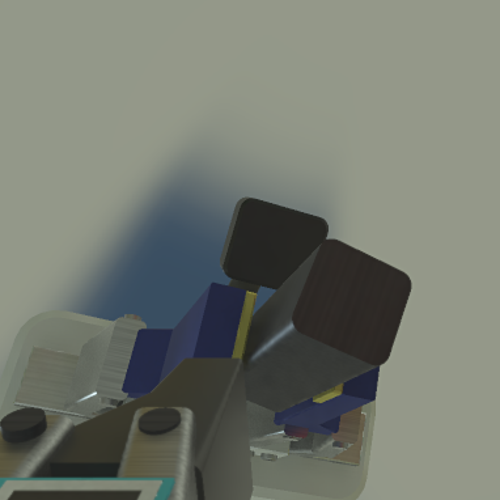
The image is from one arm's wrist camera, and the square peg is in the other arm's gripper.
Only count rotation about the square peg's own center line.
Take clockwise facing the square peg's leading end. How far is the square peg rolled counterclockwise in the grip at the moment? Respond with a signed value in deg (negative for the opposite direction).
-11
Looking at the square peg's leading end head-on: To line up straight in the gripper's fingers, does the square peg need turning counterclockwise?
Yes
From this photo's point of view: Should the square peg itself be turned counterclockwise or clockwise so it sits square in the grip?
Counterclockwise
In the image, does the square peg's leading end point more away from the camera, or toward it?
Toward
